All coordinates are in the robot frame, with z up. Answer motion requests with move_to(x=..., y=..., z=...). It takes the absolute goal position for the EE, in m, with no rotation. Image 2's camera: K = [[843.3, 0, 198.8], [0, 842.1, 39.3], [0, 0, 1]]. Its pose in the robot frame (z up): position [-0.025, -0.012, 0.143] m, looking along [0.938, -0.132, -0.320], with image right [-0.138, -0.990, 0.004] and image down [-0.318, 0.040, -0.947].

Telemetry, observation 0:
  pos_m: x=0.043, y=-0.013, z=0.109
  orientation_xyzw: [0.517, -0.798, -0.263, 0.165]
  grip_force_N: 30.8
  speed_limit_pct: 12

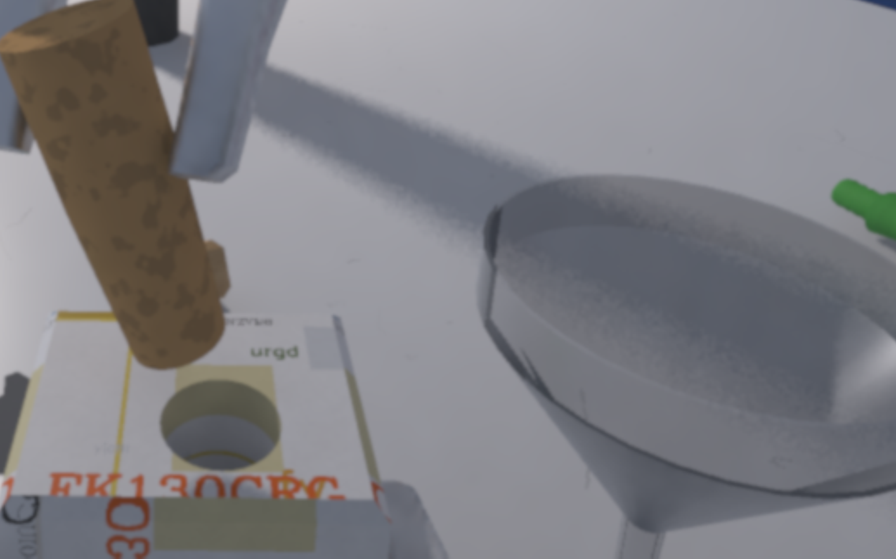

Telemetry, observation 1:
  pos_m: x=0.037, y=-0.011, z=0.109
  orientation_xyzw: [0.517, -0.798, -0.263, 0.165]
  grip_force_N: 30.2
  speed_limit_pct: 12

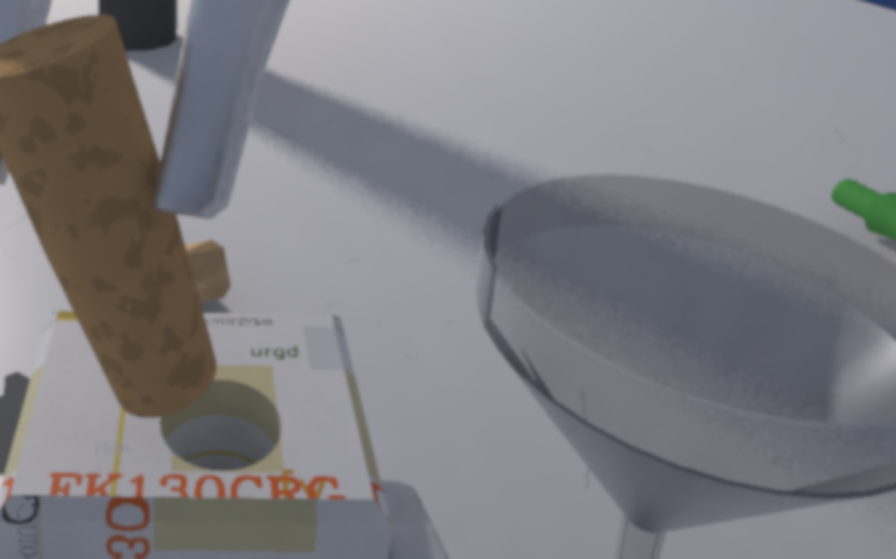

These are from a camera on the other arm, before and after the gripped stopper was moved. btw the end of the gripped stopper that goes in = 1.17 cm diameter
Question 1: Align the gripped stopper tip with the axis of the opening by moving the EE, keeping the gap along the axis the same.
move_to(x=0.039, y=-0.017, z=0.109)
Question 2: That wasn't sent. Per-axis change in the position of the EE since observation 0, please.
x=-0.006, y=0.002, z=0.000
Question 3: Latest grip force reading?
30.2 N
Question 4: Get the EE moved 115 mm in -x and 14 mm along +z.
move_to(x=-0.078, y=-0.011, z=0.123)
